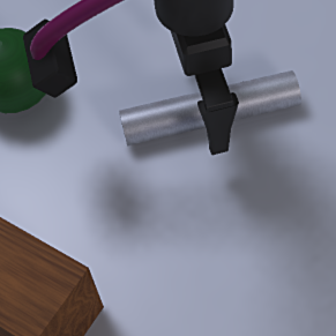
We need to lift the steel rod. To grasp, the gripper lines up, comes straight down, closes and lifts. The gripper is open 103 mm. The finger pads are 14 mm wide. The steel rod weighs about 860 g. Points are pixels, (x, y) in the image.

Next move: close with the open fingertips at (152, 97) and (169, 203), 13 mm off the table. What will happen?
It swings in the fingers, since they grip too far from its center of mass.
